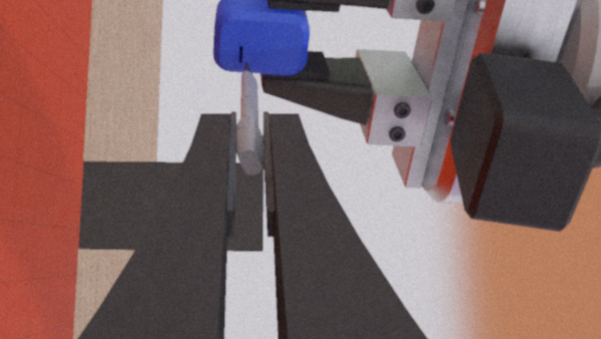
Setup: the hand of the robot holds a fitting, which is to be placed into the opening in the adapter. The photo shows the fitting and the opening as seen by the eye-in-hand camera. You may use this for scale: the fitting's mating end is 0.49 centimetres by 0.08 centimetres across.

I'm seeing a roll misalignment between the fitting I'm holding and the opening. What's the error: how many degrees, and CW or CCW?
27° CCW

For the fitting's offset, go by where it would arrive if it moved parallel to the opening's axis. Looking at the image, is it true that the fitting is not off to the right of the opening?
No

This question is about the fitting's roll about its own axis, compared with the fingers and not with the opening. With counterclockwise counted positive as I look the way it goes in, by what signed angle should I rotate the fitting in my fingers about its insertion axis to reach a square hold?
-23°

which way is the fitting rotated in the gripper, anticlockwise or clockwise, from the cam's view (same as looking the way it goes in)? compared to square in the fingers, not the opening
anticlockwise

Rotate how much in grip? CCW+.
-23°

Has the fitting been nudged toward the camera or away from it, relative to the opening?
Away from it

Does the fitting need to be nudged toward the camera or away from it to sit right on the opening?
Toward it
